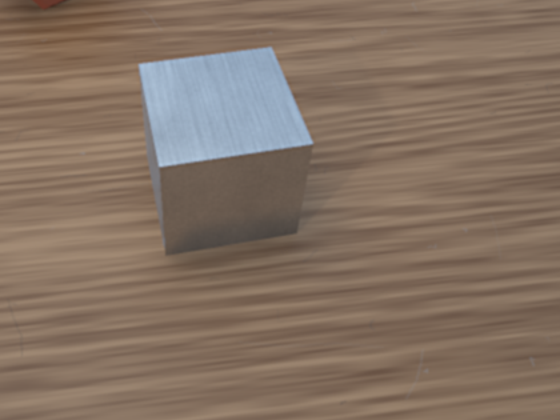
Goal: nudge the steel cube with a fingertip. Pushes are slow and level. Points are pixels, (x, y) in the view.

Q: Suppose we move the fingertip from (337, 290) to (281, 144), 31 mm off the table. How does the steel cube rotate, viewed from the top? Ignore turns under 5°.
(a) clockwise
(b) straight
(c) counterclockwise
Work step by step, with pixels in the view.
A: In the view, it goes mostly up.
The center of mass is at (219, 150). Projected to the push's height, it's at (219, 135).
The push's line passes right of the center of mass.
Pushing up, right of the center of mass, turns it counterclockwise.
Answer: c
